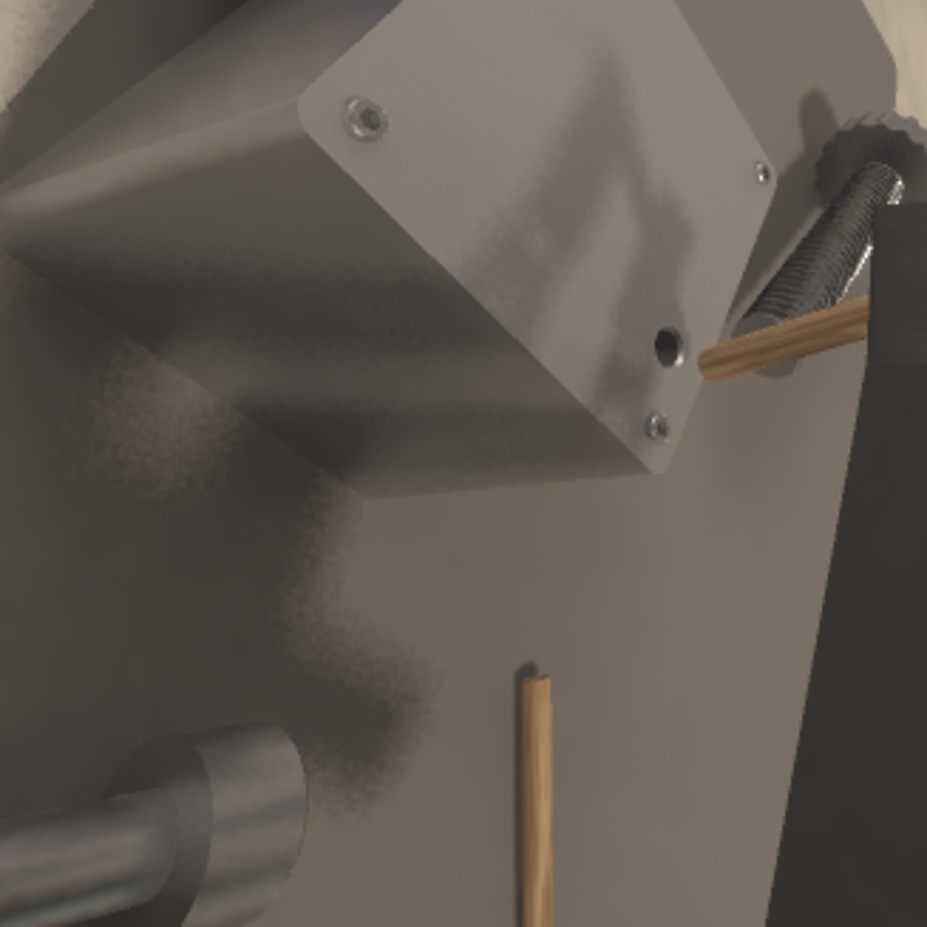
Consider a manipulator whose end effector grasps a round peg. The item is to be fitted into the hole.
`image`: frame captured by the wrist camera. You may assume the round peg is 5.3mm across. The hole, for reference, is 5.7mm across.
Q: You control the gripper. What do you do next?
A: Swing the round peg's rear end 6° down in the image and 18° away from the camera, pivoting on its tip. Shift the round peg 3.4 mm up in the image and 1.4 mm towards the camera. Then guide it straight in.

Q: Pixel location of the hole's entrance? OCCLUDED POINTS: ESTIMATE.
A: [670, 348]

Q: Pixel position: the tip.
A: [712, 364]

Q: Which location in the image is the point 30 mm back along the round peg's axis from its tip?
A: [854, 320]

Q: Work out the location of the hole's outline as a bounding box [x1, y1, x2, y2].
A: [657, 329, 681, 367]

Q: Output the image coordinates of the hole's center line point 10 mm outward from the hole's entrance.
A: [726, 339]

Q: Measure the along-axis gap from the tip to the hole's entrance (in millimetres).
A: 6.1 mm

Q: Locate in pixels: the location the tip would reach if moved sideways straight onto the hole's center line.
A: [704, 342]

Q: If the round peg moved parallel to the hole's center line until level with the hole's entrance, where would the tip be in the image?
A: [678, 369]

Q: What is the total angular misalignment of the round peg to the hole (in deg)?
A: 19°
